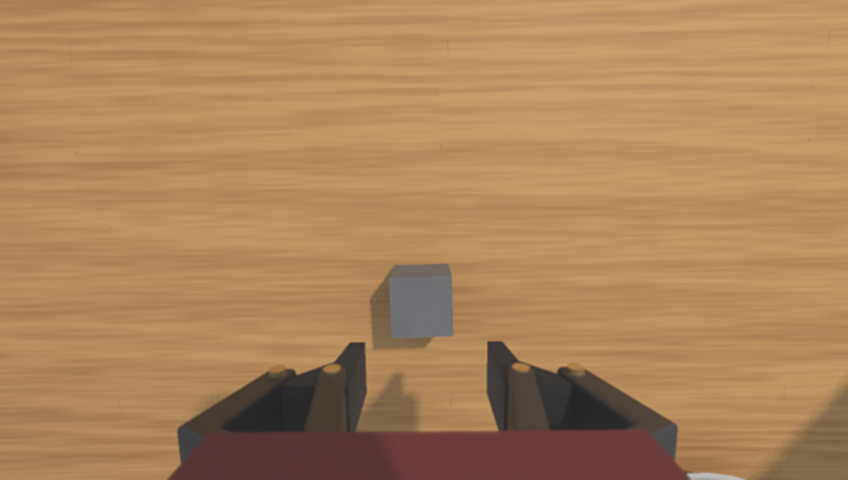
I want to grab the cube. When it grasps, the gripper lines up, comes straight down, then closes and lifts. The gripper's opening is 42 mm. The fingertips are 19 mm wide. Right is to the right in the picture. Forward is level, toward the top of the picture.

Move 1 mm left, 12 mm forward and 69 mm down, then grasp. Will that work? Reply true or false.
true
